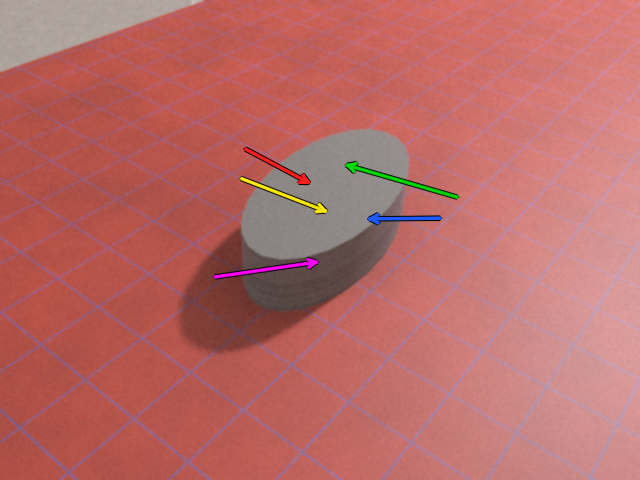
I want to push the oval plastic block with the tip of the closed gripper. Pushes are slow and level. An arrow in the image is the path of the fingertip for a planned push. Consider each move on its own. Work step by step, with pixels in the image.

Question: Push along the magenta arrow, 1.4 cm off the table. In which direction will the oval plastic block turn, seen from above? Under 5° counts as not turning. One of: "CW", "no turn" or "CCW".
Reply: Center of mass: (329, 211)
Path: (215, 276) to (316, 262)
Looking along the push, its line passes 3.9 cm right of the center of mass.
Pushing on the right turns it counterclockwise.
Answer: CCW

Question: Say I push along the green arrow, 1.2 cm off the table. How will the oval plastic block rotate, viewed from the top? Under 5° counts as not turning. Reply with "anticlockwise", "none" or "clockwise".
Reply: Center of mass: (329, 211)
Path: (456, 197) to (347, 165)
Looking along the push, its line passes 6.1 cm right of the center of mass.
Pushing on the right turns it counterclockwise.
Answer: anticlockwise
